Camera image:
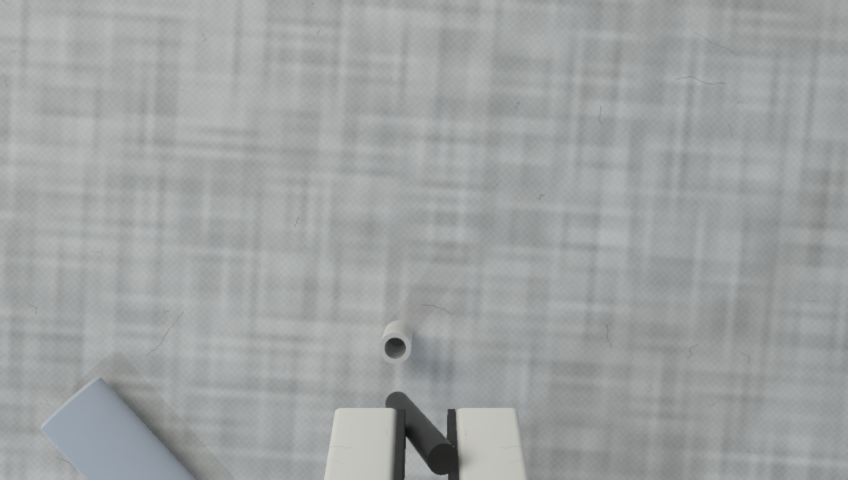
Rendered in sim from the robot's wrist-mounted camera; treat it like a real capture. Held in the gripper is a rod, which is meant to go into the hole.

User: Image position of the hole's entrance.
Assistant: (395, 348)

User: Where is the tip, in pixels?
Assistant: (397, 403)

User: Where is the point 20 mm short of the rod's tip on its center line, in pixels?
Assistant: (417, 428)

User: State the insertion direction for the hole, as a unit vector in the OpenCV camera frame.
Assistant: [0.00, -0.05, 1.00]

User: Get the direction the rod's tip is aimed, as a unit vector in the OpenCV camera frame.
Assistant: [-0.26, -0.02, 0.96]

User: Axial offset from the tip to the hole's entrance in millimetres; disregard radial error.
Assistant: Hard to tell from nearly end-on: about 40 to 61 mm. A side view would settle it.

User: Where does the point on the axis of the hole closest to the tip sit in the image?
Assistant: (386, 385)

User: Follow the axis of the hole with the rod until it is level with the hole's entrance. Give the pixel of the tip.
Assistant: (403, 362)

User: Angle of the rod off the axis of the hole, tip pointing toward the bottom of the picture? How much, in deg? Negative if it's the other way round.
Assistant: 1.3

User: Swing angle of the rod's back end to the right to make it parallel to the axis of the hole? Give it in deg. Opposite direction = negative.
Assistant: -15.2

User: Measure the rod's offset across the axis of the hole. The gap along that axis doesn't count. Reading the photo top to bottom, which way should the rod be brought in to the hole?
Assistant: Toward the top
